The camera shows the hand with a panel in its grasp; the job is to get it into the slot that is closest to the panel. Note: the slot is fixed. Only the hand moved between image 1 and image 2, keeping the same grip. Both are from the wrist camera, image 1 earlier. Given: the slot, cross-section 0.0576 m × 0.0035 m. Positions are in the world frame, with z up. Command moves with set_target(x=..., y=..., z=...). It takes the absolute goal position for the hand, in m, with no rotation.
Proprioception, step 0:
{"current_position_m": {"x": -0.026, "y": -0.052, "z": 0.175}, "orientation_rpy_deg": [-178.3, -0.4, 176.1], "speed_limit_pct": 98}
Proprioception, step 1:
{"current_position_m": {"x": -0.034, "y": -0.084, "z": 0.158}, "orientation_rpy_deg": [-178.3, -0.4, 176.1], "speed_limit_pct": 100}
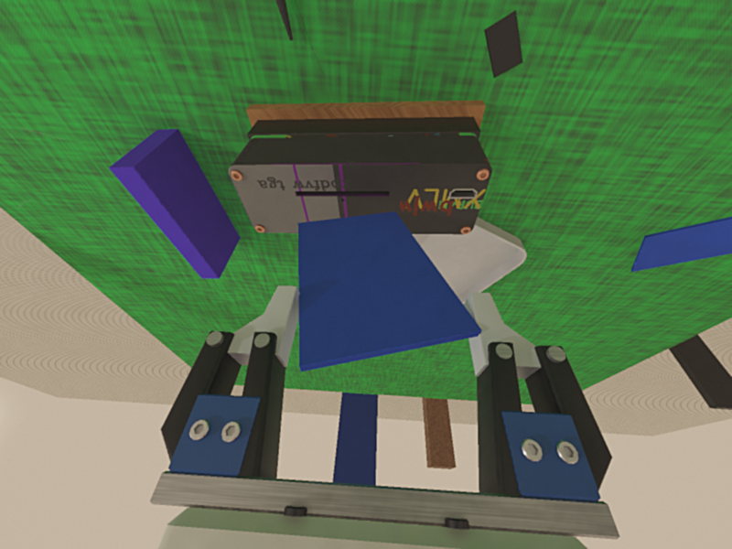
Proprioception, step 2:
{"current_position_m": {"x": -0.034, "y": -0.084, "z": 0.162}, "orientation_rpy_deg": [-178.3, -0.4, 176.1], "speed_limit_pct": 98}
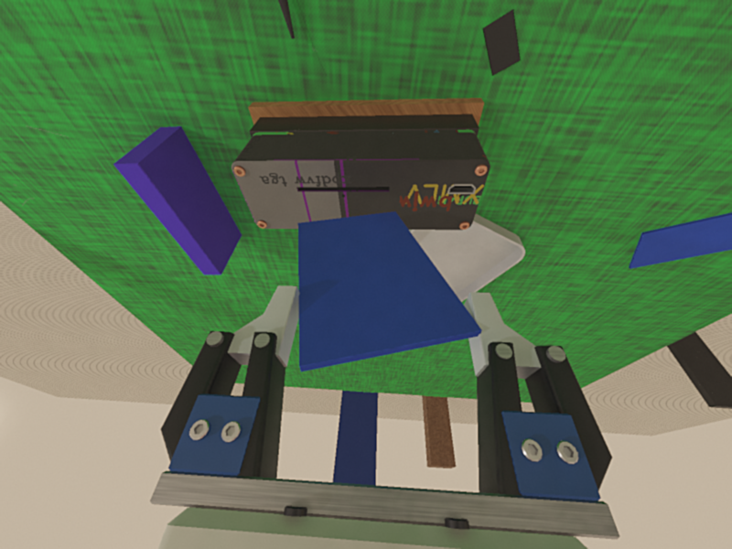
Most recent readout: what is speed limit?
98%
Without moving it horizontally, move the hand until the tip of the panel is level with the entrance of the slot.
set_target(x=-0.034, y=-0.084, z=0.140)
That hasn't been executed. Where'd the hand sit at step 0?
{"x": -0.026, "y": -0.052, "z": 0.175}
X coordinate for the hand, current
-0.034 m
